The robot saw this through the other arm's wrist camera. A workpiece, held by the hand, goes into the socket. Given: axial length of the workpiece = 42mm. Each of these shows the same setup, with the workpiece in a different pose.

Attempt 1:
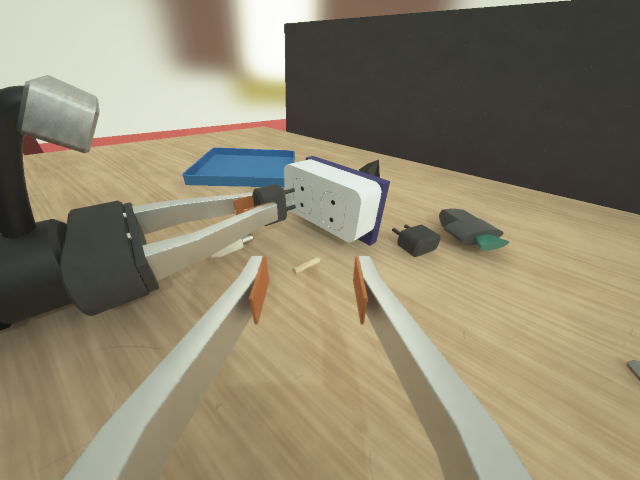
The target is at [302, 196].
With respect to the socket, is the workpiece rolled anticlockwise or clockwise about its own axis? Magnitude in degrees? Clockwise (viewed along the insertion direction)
anticlockwise, 3°

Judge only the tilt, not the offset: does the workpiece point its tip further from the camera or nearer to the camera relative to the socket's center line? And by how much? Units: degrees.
nearer, 8°

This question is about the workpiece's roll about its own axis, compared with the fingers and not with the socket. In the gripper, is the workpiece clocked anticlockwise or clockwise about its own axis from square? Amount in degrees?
anticlockwise, 3°

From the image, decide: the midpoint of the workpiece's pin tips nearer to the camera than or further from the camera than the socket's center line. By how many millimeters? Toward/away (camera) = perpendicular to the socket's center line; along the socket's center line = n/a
further, 2.9 mm
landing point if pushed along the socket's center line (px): [300, 196]
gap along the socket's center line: 8.1 mm

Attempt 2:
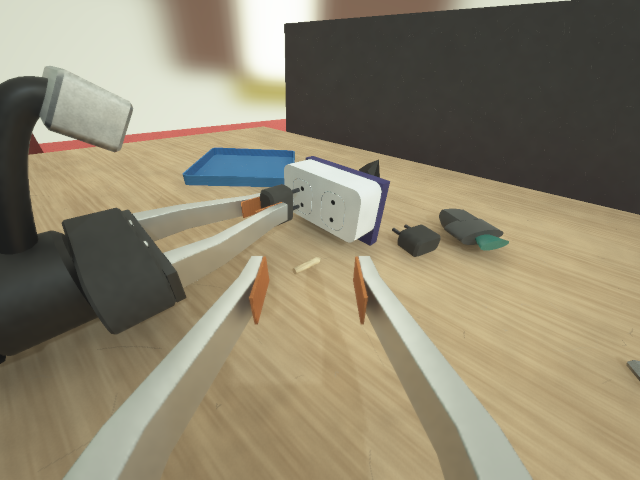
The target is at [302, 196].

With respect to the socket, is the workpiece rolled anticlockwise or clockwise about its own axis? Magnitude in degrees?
0°

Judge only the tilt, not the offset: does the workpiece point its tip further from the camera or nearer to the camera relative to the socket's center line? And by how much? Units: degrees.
0°

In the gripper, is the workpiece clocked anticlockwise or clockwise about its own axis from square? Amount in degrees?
0°

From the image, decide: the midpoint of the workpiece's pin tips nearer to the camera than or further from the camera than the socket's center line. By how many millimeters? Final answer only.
0.0 mm
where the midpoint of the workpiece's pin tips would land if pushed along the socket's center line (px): [302, 196]
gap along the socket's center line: 4.9 mm

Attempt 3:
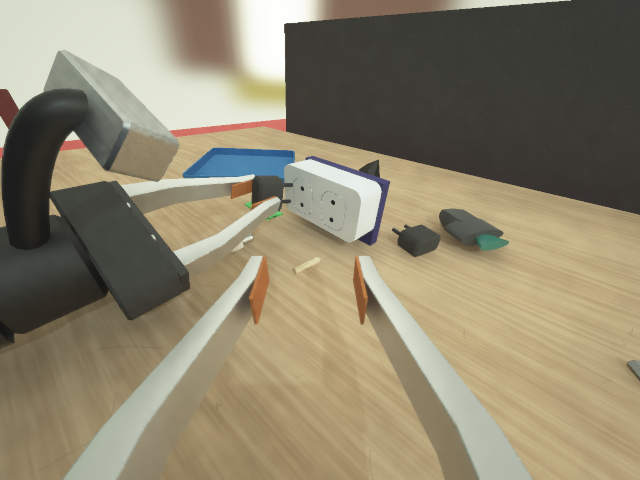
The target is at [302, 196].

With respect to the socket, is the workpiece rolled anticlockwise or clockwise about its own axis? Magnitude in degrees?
0°

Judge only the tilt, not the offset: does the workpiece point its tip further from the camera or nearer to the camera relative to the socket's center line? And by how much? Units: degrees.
nearer, 5°

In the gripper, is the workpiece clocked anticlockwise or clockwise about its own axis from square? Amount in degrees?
anticlockwise, 20°

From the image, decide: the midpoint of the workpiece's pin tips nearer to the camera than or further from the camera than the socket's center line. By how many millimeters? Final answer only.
further, 13.7 mm
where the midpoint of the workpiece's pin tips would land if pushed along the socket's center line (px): [292, 192]
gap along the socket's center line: 2.0 mm

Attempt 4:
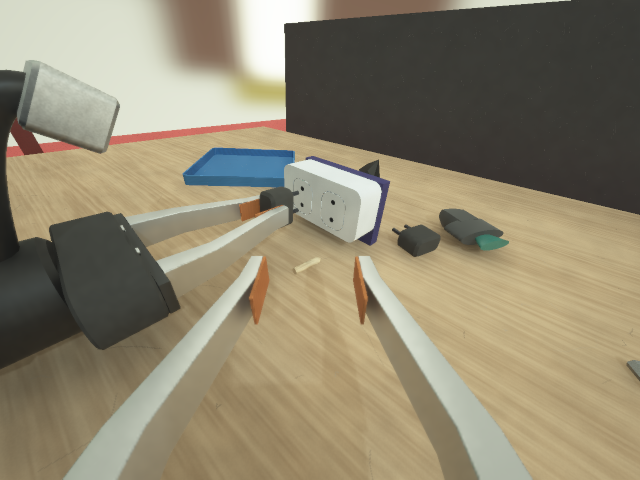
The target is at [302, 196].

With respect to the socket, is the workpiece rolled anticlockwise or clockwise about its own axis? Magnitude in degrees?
anticlockwise, 2°

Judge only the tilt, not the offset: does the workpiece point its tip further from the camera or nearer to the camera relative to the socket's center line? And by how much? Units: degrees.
further, 6°

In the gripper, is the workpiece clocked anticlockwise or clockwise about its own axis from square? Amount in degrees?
anticlockwise, 3°

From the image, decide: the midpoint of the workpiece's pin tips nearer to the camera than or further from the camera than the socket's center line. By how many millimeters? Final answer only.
nearer, 4.5 mm
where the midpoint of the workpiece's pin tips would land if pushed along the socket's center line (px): [305, 198]
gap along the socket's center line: 11.0 mm

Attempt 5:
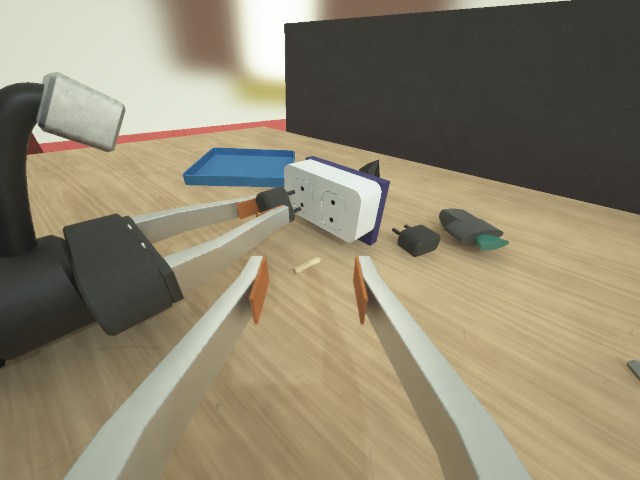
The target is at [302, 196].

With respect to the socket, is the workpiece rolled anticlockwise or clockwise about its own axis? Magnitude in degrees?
anticlockwise, 32°

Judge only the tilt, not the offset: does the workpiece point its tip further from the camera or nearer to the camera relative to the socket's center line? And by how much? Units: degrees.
0°

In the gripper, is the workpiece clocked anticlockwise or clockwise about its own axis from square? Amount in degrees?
anticlockwise, 28°

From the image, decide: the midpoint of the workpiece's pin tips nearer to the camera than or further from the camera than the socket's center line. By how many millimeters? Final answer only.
further, 1.8 mm
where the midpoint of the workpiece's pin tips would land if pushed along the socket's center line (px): [301, 198]
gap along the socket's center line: 6.3 mm

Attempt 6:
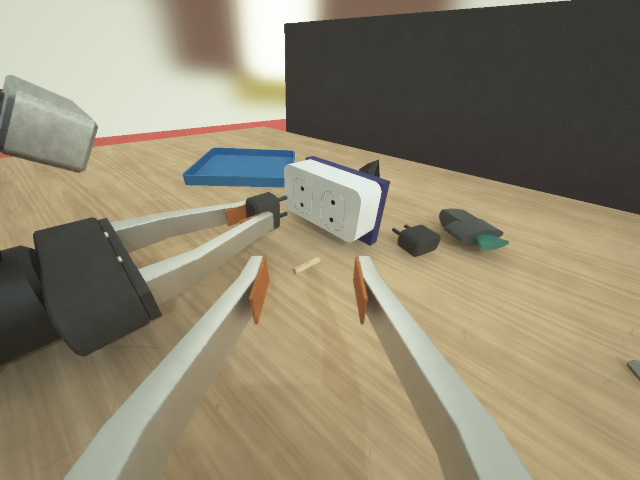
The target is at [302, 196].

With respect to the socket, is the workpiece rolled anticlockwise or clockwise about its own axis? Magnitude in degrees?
clockwise, 2°

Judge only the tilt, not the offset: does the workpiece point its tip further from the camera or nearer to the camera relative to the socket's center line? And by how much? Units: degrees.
nearer, 1°

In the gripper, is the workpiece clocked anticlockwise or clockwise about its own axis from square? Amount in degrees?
0°

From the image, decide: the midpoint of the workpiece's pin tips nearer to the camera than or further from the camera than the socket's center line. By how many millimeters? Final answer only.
further, 4.6 mm
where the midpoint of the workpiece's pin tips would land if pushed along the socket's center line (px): [300, 200]
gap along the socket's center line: 19.7 mm
